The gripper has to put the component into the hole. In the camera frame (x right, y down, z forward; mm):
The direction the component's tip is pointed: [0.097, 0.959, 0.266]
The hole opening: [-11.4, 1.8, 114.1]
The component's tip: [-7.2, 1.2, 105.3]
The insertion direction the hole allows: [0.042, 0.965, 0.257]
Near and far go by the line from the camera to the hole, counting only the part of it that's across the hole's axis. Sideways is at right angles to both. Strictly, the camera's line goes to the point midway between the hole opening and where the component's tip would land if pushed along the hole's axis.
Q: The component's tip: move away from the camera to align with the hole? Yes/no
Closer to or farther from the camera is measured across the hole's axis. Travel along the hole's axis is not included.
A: Yes
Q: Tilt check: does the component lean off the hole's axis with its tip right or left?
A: Right
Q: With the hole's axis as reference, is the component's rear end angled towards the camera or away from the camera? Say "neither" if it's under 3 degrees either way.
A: neither
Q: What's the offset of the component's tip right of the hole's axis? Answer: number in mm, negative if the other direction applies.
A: 3.4
